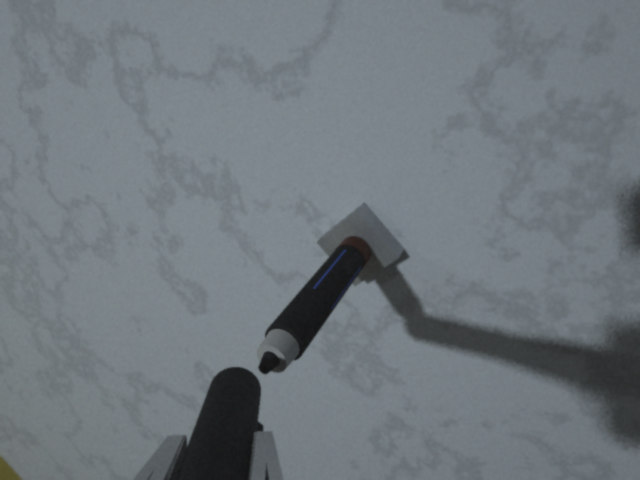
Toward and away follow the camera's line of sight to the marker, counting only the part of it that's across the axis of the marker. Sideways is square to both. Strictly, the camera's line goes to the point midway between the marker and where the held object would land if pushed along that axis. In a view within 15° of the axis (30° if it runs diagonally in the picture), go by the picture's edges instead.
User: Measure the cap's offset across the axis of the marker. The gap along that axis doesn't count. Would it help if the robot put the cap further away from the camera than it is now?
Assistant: No
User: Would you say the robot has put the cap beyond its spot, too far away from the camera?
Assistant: Yes
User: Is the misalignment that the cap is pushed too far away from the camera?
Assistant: Yes
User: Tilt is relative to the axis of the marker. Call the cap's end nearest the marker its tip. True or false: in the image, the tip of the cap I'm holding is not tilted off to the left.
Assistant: False
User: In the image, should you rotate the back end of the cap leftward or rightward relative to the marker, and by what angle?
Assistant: Leftward, 12°
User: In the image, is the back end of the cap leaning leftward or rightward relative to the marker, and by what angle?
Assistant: Rightward, 12°
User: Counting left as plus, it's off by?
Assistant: 2.7 mm
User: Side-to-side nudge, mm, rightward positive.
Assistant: 2.7 mm
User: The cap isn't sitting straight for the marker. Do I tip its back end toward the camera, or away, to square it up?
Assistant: Away
